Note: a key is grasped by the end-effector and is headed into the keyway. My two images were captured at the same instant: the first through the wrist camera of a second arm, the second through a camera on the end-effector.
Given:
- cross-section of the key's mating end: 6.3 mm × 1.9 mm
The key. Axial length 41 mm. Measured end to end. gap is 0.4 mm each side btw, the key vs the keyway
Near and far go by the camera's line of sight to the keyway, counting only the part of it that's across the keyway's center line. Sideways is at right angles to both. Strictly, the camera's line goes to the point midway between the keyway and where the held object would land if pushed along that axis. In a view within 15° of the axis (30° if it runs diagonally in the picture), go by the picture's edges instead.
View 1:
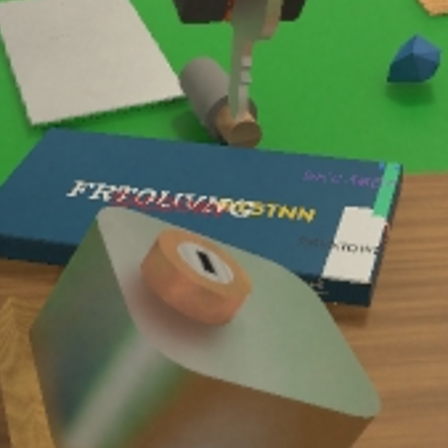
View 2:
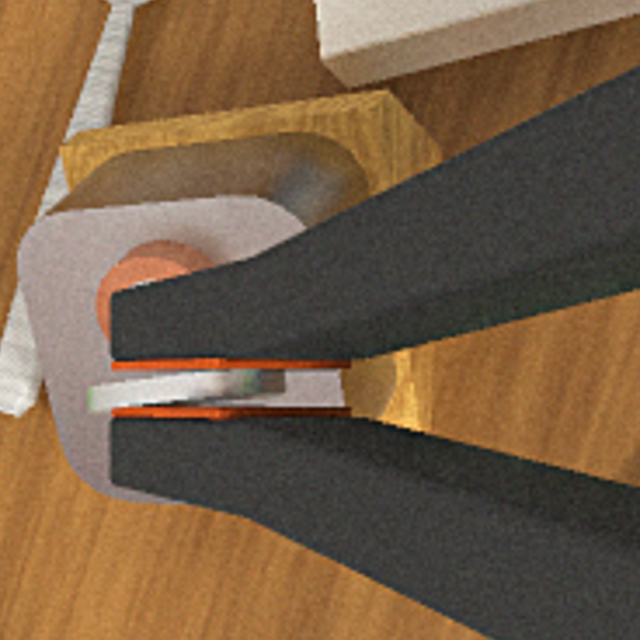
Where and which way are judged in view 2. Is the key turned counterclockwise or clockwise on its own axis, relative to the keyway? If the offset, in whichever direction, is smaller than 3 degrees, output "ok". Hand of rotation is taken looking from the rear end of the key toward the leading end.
counterclockwise
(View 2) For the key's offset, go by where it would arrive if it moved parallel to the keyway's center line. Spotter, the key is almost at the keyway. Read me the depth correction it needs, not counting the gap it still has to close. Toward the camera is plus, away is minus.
-14.3 mm
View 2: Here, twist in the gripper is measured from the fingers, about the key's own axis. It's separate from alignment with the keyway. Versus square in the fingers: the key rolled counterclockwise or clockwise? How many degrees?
counterclockwise, 7 degrees
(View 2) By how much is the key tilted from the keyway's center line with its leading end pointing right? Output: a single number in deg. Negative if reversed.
18
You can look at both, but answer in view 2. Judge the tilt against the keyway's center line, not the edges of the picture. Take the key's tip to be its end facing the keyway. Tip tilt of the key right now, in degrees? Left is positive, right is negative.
-18°
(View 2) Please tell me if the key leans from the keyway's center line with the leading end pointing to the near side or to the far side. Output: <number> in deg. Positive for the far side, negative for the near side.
21
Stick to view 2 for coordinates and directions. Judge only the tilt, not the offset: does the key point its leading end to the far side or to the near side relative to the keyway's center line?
far side
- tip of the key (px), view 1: (237, 118)
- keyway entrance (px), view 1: (205, 262)
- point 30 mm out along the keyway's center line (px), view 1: (290, 134)
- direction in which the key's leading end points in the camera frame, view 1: [-0.11, 0.81, 0.58]
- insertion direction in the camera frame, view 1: [-0.54, 0.77, 0.35]
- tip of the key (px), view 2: (269, 390)
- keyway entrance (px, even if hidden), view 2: (155, 314)
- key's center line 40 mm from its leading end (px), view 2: (150, 391)
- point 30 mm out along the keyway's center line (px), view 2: (80, 401)
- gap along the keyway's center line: 21.2 mm
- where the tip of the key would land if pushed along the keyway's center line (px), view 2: (311, 325)
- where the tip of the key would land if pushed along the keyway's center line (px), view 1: (185, 200)
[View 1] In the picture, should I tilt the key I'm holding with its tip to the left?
Yes
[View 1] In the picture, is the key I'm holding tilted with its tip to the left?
No
